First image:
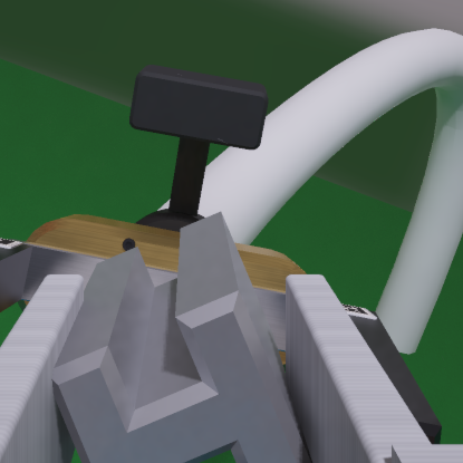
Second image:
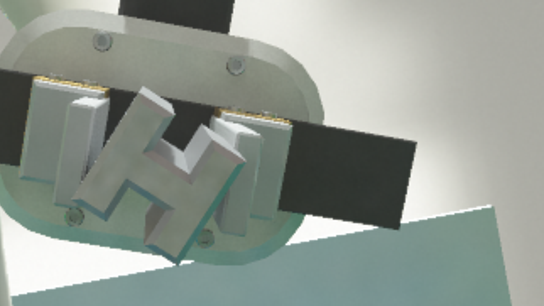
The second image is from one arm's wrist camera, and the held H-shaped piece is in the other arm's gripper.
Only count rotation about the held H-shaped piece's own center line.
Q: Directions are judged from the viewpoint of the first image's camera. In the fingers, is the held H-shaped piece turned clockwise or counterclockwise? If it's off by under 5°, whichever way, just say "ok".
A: counterclockwise

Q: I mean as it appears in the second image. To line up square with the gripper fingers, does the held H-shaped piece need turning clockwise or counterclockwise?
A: counterclockwise

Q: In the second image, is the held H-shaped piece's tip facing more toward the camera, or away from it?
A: toward

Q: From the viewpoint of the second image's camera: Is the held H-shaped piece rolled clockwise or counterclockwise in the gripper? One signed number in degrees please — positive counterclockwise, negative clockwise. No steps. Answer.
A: -23

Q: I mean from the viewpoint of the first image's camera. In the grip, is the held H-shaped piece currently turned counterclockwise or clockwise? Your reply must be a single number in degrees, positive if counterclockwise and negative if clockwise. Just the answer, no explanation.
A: +23
